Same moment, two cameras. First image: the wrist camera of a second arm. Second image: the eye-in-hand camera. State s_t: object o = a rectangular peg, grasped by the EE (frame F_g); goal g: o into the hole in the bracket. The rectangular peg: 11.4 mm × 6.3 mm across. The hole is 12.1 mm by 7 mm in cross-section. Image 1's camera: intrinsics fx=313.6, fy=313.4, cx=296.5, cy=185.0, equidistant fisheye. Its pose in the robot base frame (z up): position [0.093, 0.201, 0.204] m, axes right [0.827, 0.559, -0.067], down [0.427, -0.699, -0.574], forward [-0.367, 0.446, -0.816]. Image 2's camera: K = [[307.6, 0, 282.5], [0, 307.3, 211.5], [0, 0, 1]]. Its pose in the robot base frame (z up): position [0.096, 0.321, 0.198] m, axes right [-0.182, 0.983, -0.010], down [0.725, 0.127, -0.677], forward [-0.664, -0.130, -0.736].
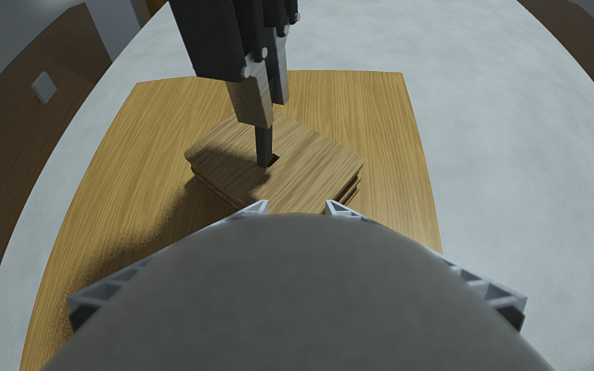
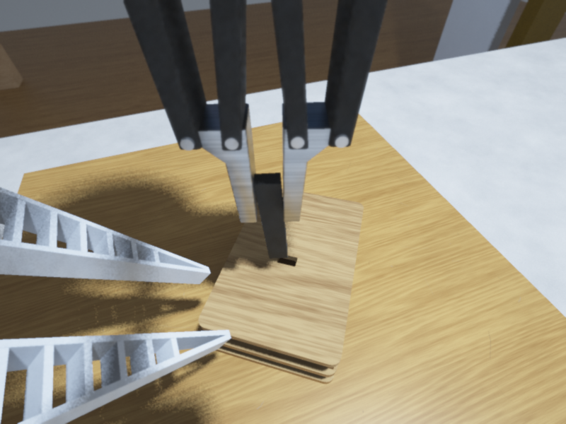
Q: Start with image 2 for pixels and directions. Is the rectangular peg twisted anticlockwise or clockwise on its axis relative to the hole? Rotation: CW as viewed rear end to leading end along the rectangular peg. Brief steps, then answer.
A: Across its leading end, its midline runs from (269, 254) to (287, 253)
Matched to the hole, that would run from (269, 251) to (287, 255)
So it's rolled about 17° anticlockwise
Answer: anticlockwise
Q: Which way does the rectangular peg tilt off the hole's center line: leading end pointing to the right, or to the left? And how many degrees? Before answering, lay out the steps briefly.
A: Leading end at (278, 253)
50 mm back along its center line: (271, 208)
If it were straight, that would be at (276, 195)
The difference has a component of 4.6 px to the left
At about 2.04 px/mm, that's 4.6 / 2.04 = 2.3 mm
Its rear end leans asin(2.3 / 50) = 3° that way, so its leading end points to the right
Answer: right, 3°
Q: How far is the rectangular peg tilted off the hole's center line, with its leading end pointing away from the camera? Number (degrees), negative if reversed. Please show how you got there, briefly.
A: Leading end at (278, 253)
50 mm back along its center line: (271, 208)
If it were straight, that would be at (276, 195)
The difference has a component of 12.0 px nearer to the camera
At about 1.46 px/mm, that's 12.0 / 1.46 = 8.2 mm
Its rear end leans asin(8.2 / 50) = 9° that way, so its leading end points further from the camera
Answer: 9
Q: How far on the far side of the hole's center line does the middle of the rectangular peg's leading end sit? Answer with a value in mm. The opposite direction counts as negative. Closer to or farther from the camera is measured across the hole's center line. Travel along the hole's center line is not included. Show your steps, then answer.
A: Image 2: leading end at (278, 253), hole at (287, 260)
Image 1: leading end at (264, 160), hole at (271, 160)
Let g be the gap along the axis, d the offset away from image 2's camera, and s the offset to the right in image 2
s ≈ -5.4 mm
In image 2 it looks 3.9 mm out along the axis: 0.55 g + 0.83 d + 0.02 s = 3.9
In image 1 it looks -4.3 mm across the axis (right is positive): -0.82 d + 0.57 s = -4.3
Solving: g = 5.0 mm, d = 1.5 mm
Answer: 1.5
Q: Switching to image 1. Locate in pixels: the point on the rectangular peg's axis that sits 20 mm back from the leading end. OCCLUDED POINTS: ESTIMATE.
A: (264, 143)
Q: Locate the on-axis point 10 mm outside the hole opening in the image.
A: (269, 151)
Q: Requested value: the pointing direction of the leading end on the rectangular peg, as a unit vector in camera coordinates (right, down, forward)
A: [-0.07, 0.48, 0.87]
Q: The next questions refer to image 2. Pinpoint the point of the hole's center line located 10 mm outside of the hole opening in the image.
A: (287, 250)
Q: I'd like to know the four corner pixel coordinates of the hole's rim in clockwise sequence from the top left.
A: (279, 253), (297, 257), (295, 266), (276, 262)
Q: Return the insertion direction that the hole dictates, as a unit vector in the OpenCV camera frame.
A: [0.01, 0.68, 0.74]
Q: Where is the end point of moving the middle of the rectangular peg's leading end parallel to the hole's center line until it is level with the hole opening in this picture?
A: (278, 258)
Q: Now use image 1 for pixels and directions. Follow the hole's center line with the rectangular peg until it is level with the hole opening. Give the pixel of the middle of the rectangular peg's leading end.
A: (265, 165)
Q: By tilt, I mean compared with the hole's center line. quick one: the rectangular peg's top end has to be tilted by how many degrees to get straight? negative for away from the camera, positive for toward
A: -8°
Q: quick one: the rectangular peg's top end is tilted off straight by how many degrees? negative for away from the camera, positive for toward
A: +8°
